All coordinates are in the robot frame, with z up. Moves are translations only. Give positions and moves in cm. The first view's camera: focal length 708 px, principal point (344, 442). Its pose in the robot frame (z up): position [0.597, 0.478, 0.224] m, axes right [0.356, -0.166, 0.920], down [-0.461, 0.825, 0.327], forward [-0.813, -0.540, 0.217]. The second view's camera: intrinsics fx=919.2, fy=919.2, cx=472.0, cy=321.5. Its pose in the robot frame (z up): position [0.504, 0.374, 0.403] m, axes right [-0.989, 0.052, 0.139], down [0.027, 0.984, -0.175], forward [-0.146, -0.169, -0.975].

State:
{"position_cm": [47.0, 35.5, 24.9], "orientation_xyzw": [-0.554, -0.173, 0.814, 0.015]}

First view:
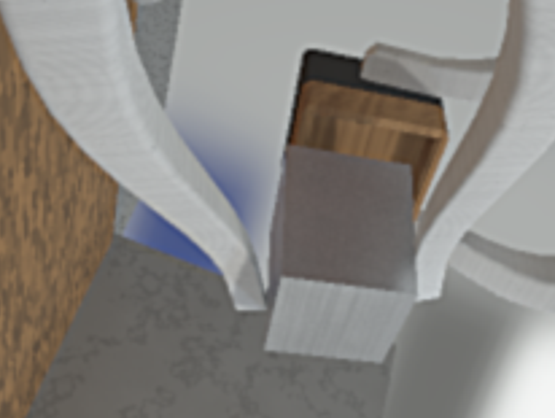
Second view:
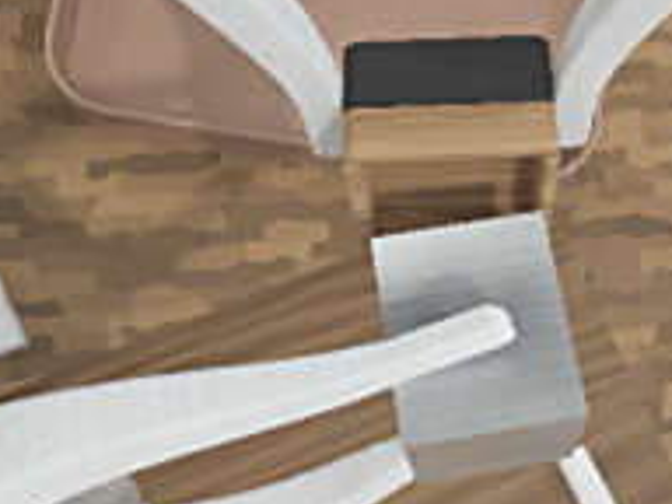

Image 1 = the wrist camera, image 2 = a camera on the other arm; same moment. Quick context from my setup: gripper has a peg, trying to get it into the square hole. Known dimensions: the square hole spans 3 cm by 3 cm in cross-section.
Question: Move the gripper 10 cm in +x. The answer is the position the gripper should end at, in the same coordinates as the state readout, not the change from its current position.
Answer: [57.0, 35.5, 24.9]
